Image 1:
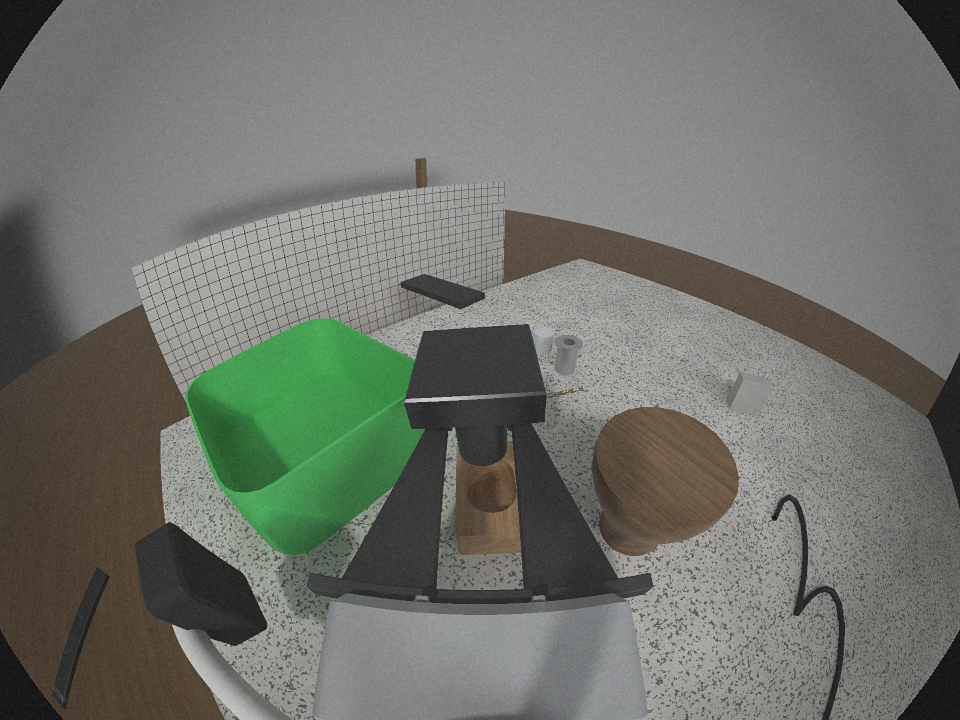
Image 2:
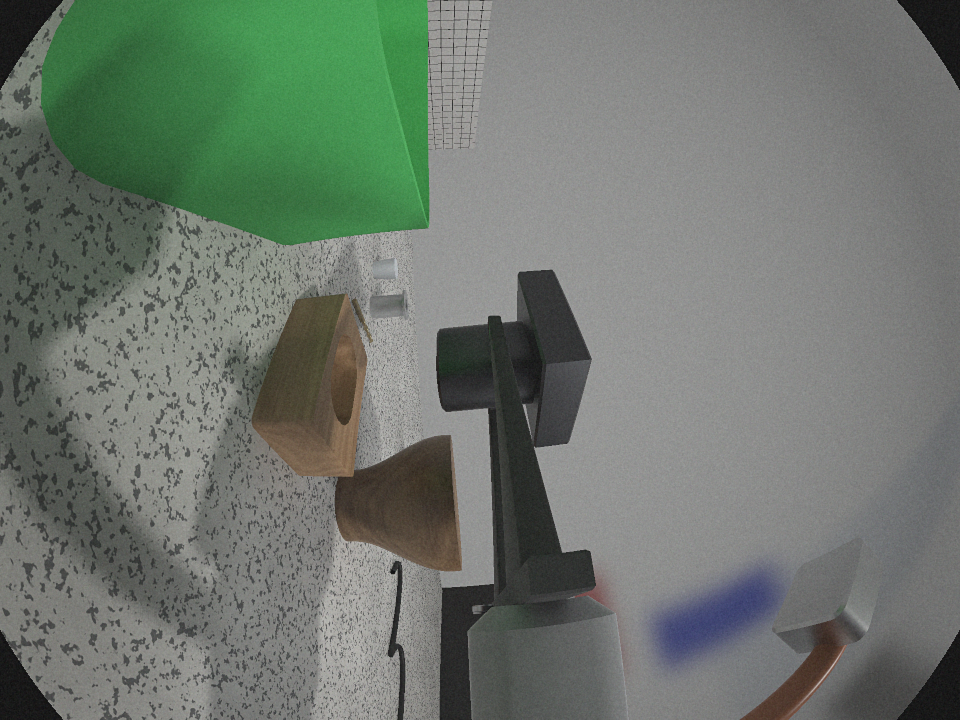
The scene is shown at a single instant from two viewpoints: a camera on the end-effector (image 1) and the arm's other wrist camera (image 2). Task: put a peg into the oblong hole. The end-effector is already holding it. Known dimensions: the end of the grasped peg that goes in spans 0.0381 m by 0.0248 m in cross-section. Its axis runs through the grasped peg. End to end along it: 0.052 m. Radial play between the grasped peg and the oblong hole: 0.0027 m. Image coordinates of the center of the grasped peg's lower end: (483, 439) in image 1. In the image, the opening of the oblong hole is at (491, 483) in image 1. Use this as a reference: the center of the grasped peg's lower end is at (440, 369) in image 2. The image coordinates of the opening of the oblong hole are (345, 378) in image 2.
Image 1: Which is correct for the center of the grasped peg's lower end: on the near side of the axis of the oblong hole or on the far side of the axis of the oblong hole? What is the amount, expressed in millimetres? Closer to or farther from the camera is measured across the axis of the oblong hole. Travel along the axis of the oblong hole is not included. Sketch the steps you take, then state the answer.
Image 1: leading end at (483, 439), oblong hole at (491, 483)
Image 2: leading end at (440, 369), oblong hole at (345, 378)
Let g be the gap along the axis, d the offset away from image 1's camera, and s the offset to the right in image 1
s ≈ -5.0 mm
In image 1 it looks 23.2 mm out along the axis: 0.59 g + 0.81 d + 0.02 s = 23.2
In image 2 it looks 39.3 mm out along the axis: 0.95 g + 0.22 d + 0.23 s = 39.3
Solving: g = 43.2 mm, d = -2.7 mm
Answer: near side, 2.7 mm
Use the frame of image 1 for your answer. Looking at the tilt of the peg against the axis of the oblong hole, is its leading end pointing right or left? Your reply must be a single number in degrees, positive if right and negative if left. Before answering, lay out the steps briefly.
Leading end at (483, 439)
50 mm back along its center line: (475, 360)
If it were straight, that would be at (483, 358)
The difference has a component of 8.3 px left
At about 2.31 px/mm, that's 8.3 / 2.31 = 3.6 mm
Its rear end leans asin(3.6 / 50) = 4° that way, so its leading end points right
Answer: 4
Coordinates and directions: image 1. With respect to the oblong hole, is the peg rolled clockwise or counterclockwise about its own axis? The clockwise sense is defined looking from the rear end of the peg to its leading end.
clockwise
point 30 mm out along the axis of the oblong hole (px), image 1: (492, 451)
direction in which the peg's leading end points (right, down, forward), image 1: [0.07, 0.82, 0.57]
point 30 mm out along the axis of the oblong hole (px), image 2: (410, 374)
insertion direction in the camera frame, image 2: [-1.00, 0.06, -0.07]
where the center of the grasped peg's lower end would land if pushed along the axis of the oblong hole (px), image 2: (341, 375)
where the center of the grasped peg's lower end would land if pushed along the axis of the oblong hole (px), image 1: (482, 486)
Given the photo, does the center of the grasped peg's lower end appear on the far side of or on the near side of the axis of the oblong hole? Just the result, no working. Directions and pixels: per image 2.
near side
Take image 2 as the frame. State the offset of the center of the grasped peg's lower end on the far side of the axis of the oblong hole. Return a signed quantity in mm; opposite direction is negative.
-5.6
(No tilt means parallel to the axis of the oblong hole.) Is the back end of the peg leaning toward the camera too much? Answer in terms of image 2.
Yes
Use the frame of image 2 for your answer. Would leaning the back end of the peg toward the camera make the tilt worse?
Yes
